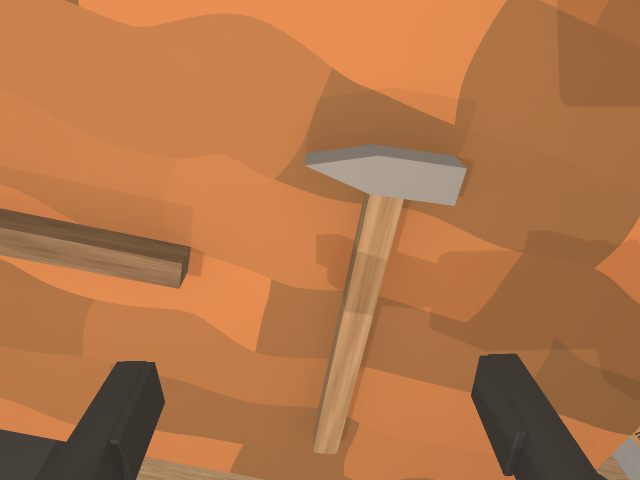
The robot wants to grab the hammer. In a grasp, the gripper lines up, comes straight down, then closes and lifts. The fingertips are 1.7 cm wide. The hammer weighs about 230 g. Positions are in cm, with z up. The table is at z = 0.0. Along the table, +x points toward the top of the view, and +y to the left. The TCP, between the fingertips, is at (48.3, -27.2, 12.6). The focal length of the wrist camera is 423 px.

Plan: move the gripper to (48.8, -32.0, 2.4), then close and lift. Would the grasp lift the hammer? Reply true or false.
false
